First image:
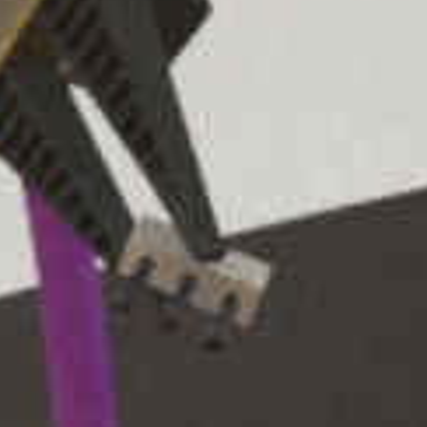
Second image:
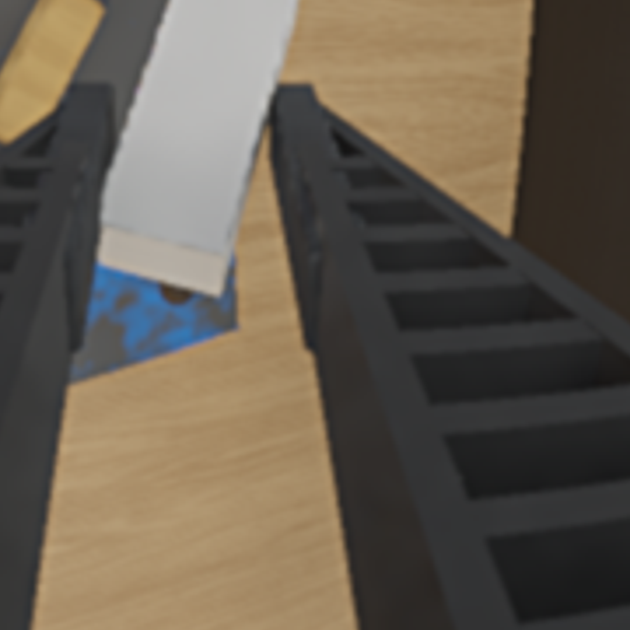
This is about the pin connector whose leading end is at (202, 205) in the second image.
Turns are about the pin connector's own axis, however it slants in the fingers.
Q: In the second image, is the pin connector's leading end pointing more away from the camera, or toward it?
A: Away
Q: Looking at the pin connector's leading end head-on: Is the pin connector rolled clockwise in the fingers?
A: No
